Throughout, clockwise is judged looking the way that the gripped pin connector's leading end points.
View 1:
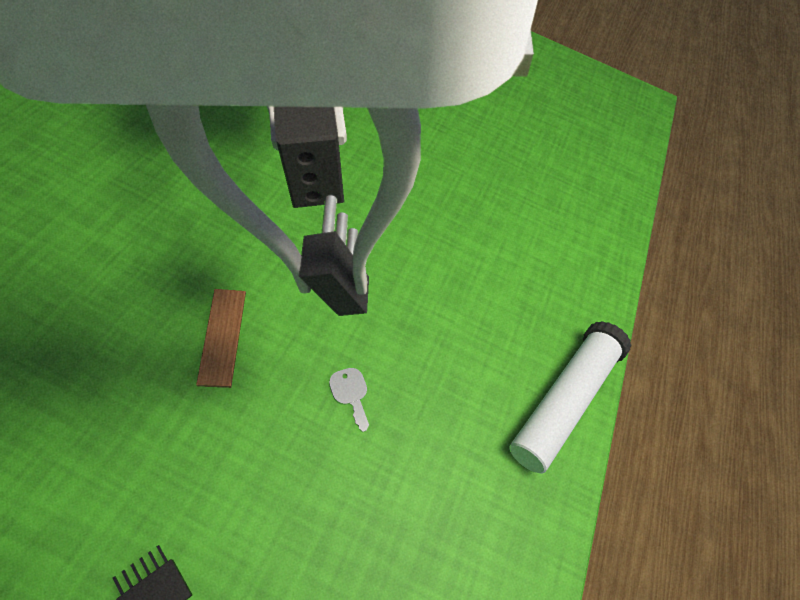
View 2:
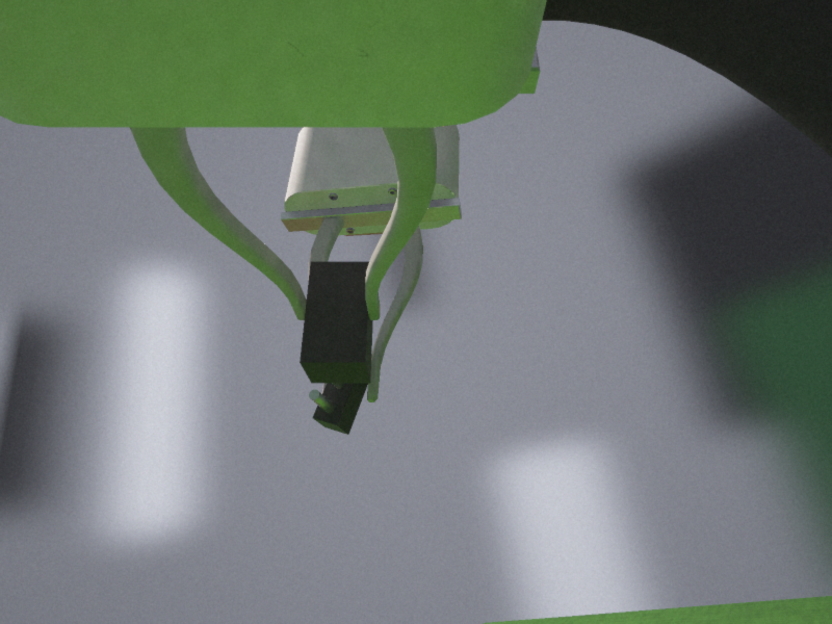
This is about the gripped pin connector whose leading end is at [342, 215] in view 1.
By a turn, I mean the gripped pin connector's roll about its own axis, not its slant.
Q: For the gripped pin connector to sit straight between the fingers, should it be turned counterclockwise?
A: No
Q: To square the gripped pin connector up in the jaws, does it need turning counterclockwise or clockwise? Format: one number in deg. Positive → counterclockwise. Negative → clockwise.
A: -16
